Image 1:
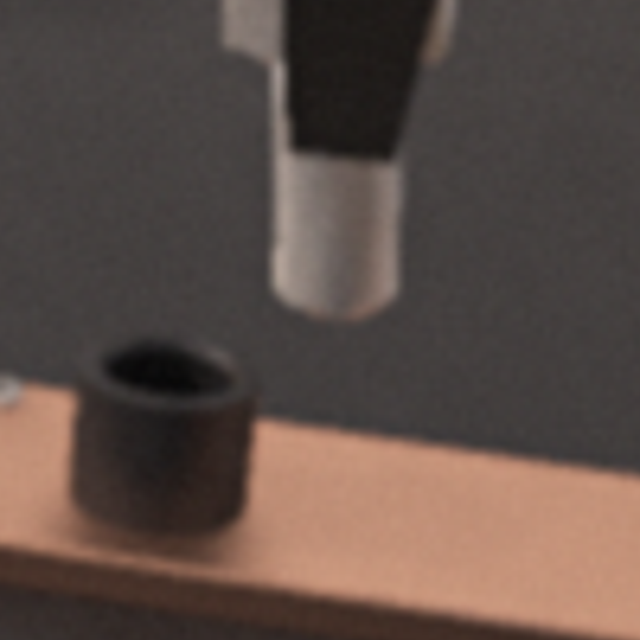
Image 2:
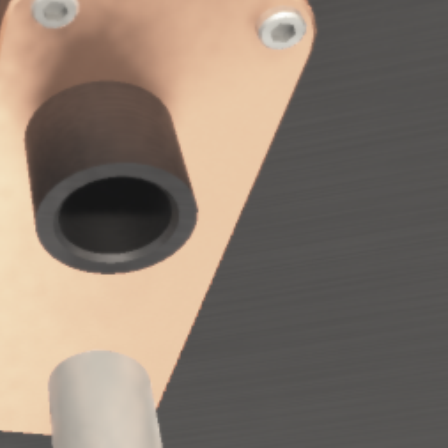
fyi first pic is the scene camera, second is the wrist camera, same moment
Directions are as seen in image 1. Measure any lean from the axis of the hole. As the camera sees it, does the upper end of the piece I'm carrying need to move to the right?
Yes
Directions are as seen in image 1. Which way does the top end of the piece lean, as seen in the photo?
Left
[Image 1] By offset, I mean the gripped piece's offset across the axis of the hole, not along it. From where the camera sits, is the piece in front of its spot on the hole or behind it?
in front
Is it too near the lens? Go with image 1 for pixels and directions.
Yes
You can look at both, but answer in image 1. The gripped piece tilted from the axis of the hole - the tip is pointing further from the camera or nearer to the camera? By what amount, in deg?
3 deg further
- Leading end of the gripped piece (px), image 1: [336, 296]
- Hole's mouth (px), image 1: [169, 368]
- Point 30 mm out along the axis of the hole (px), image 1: [196, 98]
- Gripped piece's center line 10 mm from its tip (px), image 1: [337, 207]
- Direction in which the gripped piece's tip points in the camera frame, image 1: [0.04, 0.91, 0.42]
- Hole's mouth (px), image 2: [115, 220]
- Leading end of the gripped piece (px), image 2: [97, 378]
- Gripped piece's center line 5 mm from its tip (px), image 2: [102, 412]
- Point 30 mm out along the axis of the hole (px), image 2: [162, 445]
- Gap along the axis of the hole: 0.0107 m
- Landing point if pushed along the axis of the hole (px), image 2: [86, 307]
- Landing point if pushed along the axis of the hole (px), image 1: [324, 391]
